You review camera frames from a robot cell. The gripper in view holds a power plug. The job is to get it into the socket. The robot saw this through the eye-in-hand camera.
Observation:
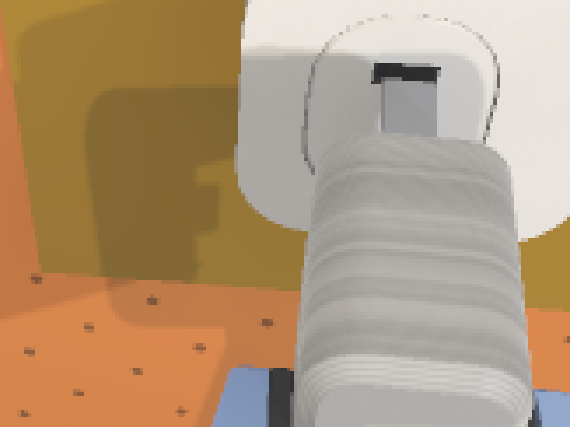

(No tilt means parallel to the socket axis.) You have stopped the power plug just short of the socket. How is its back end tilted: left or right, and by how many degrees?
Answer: Left, 2.1°
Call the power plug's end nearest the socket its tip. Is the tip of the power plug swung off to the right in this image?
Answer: Yes.
